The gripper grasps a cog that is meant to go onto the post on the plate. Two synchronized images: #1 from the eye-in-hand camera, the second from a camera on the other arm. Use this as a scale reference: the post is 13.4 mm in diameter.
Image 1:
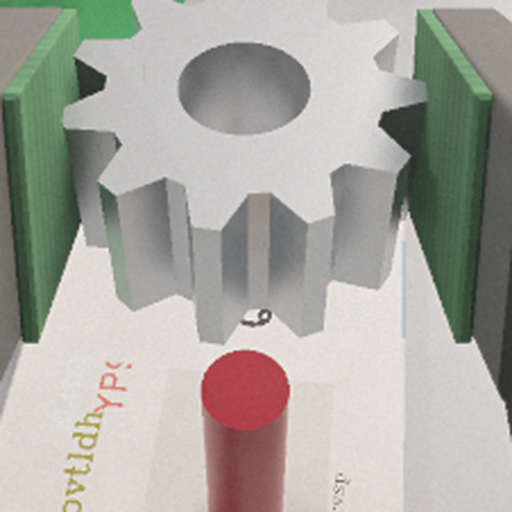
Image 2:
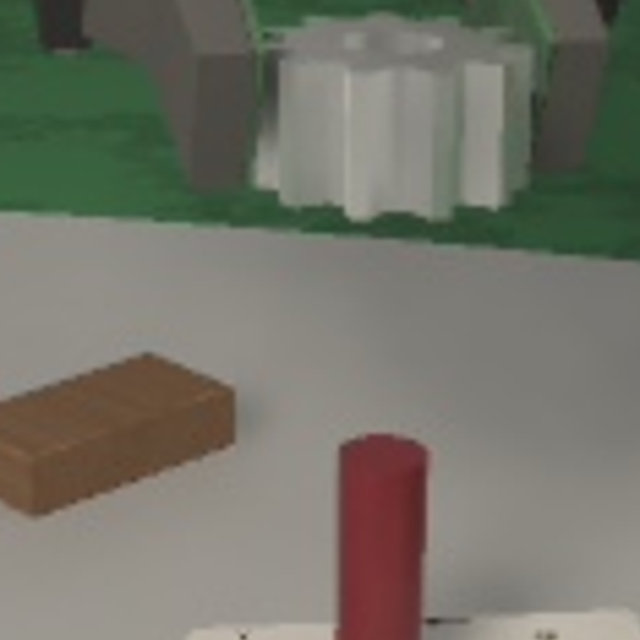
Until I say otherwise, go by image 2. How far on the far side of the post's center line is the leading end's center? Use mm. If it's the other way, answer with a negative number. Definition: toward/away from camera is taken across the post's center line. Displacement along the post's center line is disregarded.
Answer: -0.3
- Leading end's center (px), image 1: (244, 206)
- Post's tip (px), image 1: (245, 388)
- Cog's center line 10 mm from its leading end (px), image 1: (244, 149)
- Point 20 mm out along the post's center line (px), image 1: (245, 313)
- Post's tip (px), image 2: (383, 452)
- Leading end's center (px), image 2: (389, 178)
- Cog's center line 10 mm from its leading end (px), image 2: (390, 109)
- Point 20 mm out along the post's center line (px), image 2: (386, 326)
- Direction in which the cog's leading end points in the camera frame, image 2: [0.02, 0.88, 0.48]
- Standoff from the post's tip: 42.3 mm
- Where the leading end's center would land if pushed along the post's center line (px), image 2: (383, 453)
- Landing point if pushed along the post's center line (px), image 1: (245, 386)
